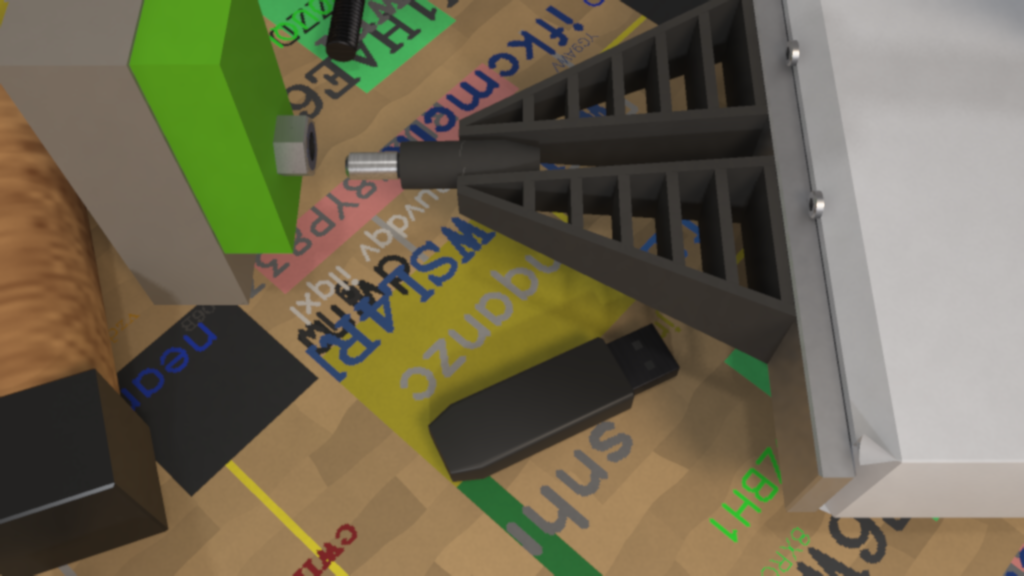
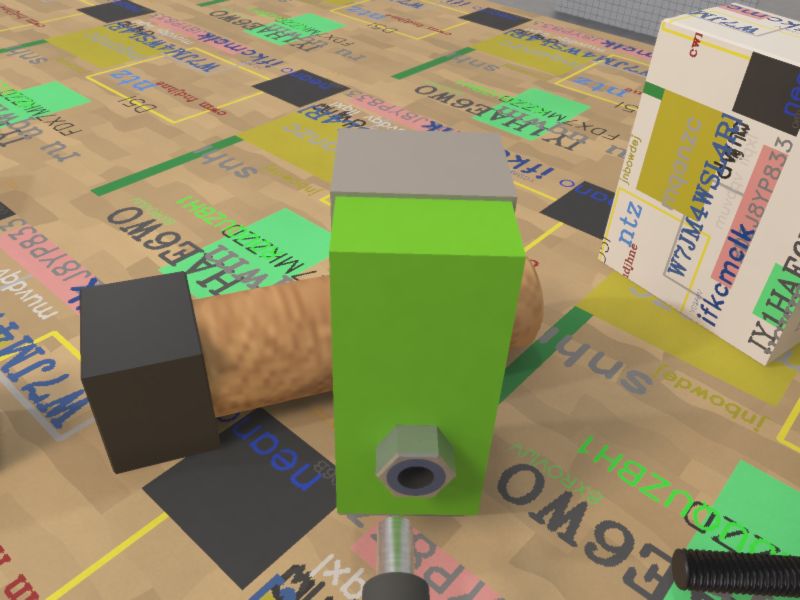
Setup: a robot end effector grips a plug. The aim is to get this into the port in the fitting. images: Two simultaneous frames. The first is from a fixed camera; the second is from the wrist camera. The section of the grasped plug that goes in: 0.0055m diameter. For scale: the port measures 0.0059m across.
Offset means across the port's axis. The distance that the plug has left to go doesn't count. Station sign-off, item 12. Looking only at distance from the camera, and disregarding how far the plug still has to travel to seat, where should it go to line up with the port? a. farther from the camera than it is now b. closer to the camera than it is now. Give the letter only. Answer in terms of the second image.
b
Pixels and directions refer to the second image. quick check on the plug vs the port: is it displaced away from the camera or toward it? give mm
away from the camera, 1.9 mm
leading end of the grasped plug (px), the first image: (346, 166)
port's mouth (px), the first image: (311, 146)
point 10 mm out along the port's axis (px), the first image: (362, 146)
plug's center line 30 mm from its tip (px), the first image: (498, 164)
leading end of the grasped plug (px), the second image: (395, 522)
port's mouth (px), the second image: (416, 477)
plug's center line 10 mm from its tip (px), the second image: (395, 583)
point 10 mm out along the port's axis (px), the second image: (417, 533)
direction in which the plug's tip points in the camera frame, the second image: [-0.02, -0.62, 0.79]
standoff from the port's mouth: 0.0069 m
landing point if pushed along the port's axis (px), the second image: (394, 485)
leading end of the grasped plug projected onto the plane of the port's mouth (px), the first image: (312, 166)
